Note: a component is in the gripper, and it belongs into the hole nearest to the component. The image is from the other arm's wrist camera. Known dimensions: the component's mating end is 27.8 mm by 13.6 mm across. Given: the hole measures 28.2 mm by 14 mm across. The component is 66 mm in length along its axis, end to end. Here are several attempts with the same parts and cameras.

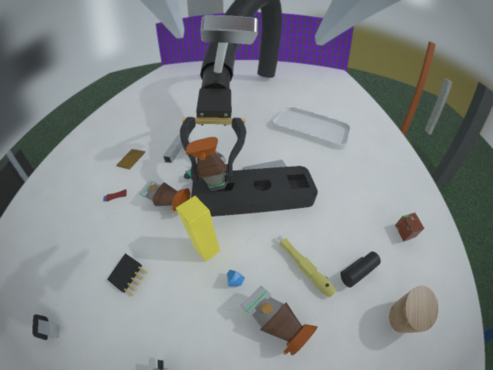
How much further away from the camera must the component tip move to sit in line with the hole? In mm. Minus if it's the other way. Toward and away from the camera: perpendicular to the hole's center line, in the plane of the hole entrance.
1.0
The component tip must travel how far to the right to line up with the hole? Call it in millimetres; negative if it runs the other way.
8.1
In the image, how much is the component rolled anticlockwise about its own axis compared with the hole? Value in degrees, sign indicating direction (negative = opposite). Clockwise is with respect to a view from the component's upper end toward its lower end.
0
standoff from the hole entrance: 4.7 mm

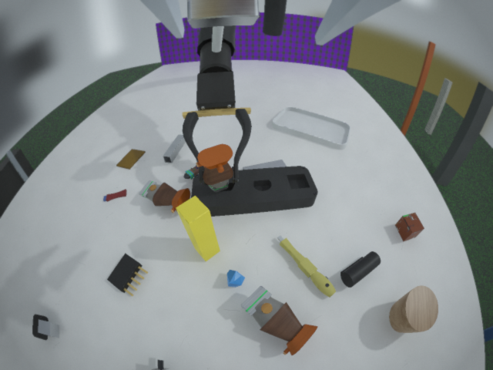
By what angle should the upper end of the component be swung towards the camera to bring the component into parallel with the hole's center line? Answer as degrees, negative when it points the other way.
-16
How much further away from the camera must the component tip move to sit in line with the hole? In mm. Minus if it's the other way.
1.3
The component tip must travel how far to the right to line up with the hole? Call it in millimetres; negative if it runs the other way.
5.5
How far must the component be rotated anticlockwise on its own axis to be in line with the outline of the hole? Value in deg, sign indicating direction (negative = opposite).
-18
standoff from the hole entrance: 4.4 mm

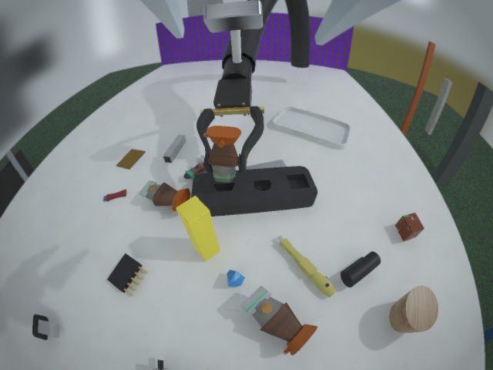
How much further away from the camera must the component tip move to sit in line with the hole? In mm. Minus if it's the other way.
2.7
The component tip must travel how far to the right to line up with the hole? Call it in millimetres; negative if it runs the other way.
0.0
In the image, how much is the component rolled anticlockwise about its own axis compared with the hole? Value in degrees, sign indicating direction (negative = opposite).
-10
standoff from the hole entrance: 18.1 mm

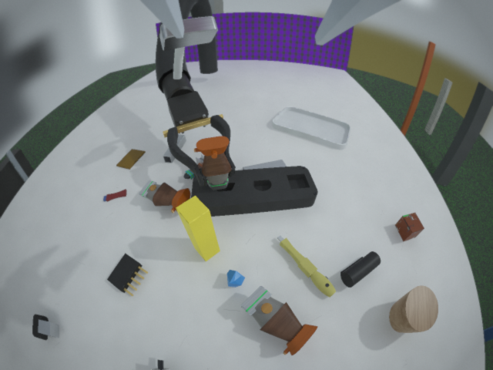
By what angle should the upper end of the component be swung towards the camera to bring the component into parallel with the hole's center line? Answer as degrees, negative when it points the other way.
0
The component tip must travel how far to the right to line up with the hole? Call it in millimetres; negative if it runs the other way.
7.0
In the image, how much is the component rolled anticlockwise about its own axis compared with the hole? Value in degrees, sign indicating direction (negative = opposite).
6
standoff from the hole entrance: 3.6 mm

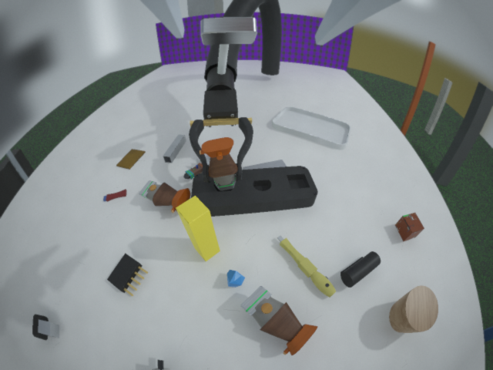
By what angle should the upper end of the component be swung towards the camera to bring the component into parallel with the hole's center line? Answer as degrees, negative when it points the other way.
0
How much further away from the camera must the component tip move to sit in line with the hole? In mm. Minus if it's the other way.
-0.2
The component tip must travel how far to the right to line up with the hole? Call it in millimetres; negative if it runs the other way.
-2.4
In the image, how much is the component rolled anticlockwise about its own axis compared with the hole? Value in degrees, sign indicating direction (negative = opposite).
5
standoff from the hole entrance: 1.0 mm

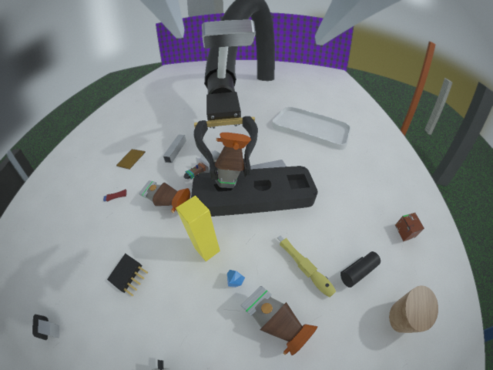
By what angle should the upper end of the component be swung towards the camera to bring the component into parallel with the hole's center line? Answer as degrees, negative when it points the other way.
10
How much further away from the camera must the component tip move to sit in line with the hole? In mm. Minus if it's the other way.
0.6
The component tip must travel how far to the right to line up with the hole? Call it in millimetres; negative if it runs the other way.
-2.5
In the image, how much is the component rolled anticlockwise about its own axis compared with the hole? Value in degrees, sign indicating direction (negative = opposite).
3
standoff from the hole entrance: 4.3 mm

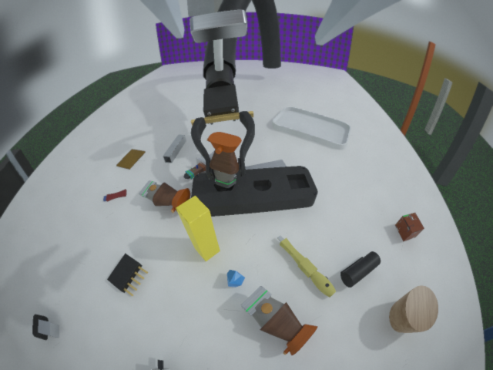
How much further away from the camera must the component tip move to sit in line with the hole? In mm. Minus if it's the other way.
0.1
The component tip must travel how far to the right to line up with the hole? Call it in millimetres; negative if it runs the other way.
-0.1
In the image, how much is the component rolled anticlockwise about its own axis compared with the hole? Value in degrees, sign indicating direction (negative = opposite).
-26
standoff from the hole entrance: 7.7 mm

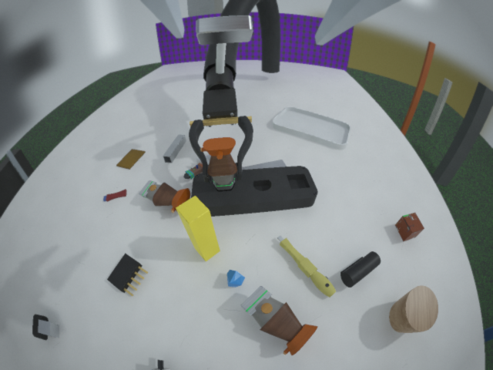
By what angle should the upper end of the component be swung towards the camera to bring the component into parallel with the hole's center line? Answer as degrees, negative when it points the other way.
0
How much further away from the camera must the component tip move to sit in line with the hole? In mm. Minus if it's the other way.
0.0
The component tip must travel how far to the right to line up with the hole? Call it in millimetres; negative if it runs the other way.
0.0
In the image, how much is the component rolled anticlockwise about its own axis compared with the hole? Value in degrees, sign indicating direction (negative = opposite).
0
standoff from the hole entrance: 2.0 mm
